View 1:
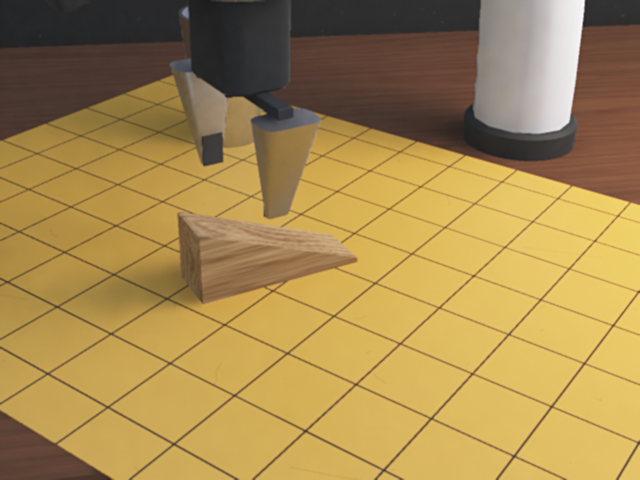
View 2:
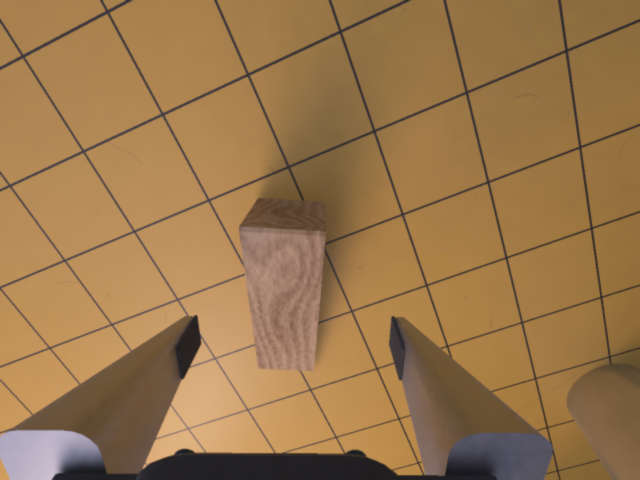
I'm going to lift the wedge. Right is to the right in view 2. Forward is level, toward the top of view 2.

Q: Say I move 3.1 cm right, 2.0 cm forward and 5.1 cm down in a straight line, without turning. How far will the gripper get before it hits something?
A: About 3.0 cm
